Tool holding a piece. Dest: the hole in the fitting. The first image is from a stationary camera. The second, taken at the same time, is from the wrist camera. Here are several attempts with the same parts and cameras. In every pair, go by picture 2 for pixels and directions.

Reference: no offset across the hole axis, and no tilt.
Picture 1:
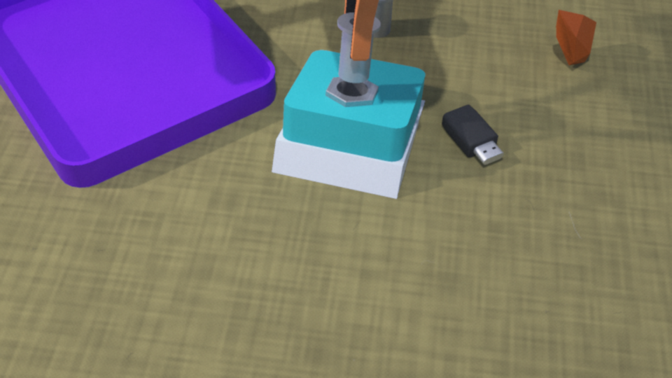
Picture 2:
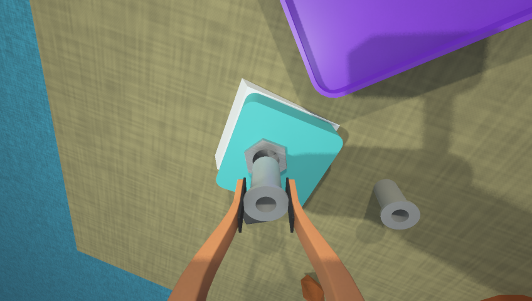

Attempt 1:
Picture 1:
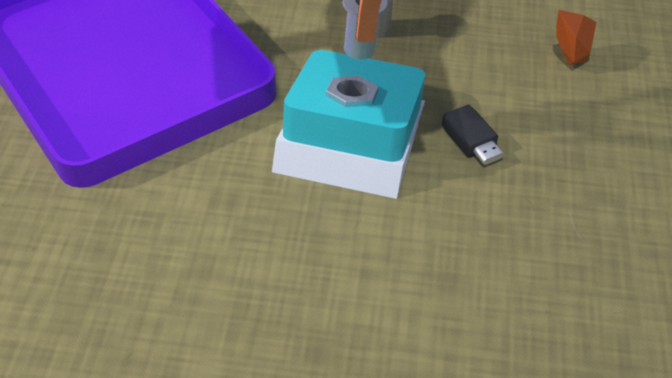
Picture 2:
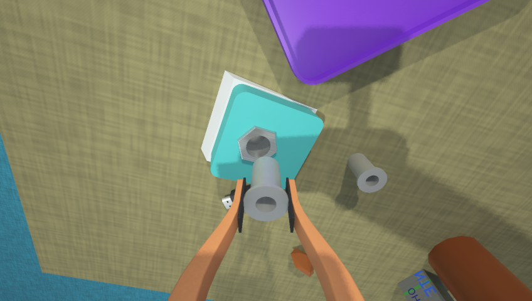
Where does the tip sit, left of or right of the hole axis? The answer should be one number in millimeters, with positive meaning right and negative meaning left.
0.0

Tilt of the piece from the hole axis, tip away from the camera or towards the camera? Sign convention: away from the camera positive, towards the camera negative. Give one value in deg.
5

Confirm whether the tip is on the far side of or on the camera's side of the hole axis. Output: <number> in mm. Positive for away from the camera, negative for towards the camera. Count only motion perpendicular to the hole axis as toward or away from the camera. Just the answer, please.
1.9

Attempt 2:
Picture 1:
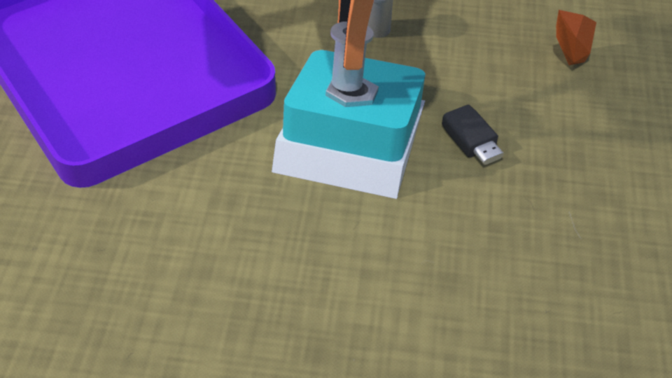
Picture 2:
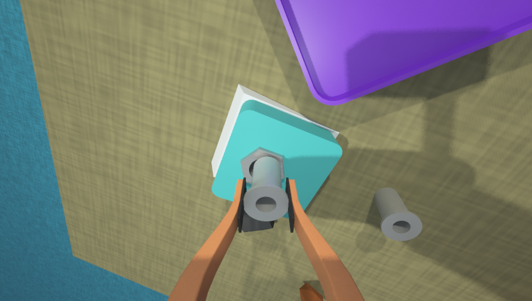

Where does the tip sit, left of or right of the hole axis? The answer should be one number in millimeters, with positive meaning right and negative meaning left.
2.6

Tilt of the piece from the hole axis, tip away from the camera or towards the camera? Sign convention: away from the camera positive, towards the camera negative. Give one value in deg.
0

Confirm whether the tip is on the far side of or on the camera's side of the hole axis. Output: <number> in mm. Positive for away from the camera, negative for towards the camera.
-2.8

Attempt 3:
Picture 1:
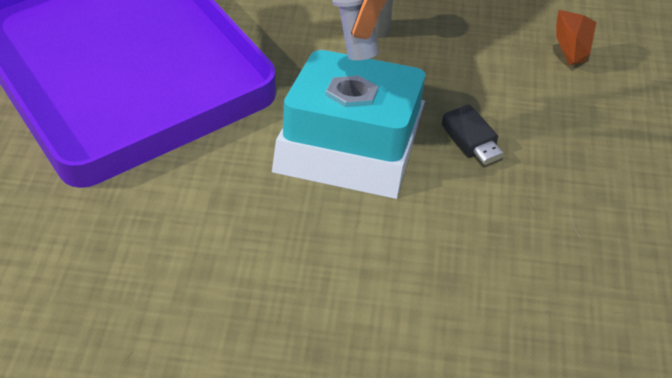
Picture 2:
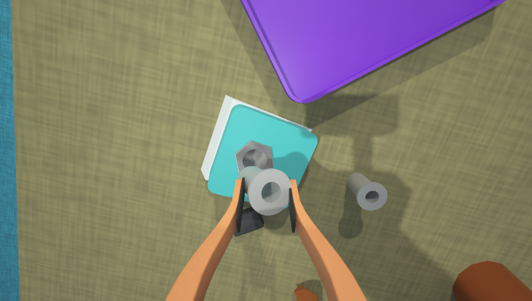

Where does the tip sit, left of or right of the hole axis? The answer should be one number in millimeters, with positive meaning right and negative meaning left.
-6.2

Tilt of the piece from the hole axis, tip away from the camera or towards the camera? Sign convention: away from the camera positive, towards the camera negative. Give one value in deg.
10

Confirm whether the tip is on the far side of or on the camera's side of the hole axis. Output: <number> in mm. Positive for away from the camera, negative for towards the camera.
1.5
